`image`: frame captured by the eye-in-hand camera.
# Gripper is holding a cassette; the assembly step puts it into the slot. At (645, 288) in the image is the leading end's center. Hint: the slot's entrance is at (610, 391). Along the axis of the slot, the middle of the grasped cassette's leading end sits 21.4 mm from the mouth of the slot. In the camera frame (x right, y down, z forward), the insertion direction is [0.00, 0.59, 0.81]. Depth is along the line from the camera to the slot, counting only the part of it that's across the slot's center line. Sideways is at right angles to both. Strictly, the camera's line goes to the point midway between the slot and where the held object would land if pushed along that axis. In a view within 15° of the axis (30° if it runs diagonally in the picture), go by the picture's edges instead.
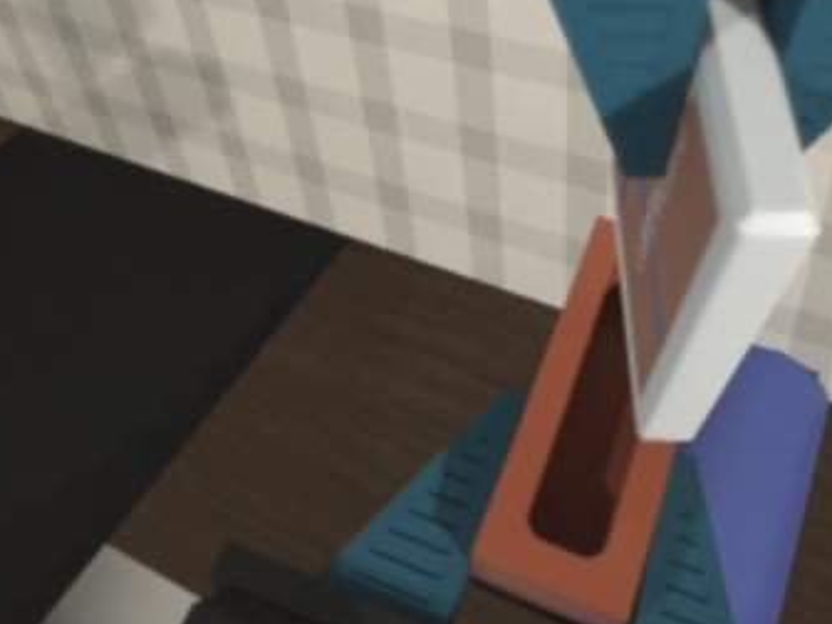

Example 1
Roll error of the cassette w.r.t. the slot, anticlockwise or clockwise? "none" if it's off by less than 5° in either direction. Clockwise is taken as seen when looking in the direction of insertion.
Anticlockwise
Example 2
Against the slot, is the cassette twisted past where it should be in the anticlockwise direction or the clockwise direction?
anticlockwise
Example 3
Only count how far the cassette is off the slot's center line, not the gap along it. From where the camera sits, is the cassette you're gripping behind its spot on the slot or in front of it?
Behind
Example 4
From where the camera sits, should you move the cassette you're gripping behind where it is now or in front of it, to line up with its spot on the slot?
In front
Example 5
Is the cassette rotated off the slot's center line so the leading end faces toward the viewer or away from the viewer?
Toward
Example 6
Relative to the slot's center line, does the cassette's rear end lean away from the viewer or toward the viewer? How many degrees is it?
Away, 2°
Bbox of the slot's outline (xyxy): [531, 256, 679, 556]
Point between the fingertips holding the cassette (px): (693, 154)
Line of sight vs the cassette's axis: 31°
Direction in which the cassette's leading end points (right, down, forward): [0.00, 0.61, 0.79]
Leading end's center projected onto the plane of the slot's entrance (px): (624, 345)
